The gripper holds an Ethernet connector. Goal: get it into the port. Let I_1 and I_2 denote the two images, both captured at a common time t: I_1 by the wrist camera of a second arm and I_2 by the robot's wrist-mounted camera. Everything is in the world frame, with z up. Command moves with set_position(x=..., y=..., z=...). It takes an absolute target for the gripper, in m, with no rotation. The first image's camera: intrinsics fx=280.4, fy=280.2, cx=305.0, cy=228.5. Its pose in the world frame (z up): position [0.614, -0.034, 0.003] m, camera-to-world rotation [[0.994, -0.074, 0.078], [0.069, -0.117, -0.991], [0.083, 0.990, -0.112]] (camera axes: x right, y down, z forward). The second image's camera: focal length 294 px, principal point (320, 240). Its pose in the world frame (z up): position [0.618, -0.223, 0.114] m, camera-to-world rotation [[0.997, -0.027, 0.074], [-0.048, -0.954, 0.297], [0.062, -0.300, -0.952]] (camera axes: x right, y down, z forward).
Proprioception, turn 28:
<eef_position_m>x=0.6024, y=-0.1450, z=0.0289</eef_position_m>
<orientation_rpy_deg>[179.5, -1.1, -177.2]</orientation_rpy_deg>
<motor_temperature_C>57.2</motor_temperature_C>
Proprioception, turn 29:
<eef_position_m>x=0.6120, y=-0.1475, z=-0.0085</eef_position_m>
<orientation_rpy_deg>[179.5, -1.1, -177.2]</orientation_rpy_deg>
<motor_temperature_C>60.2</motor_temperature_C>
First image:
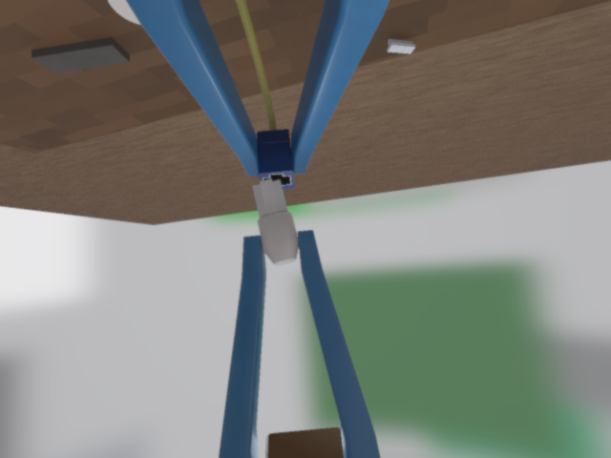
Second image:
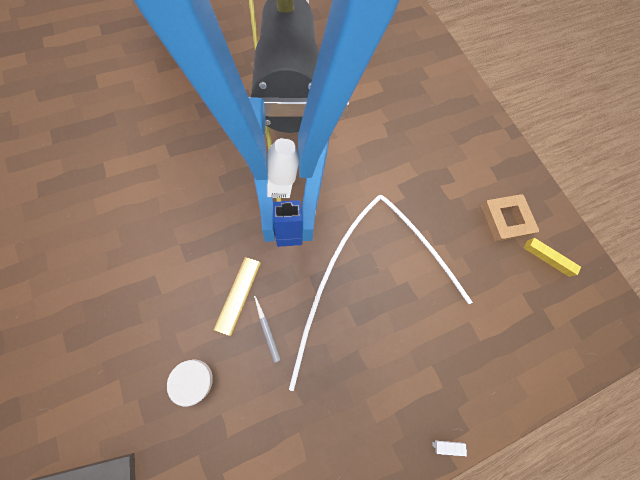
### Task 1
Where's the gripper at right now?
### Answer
x=0.6120, y=-0.1475, z=-0.0085
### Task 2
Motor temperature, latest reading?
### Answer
60.2 C
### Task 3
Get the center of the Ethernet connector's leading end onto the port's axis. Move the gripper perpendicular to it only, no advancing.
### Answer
set_position(x=0.6164, y=-0.1545, z=-0.0064)
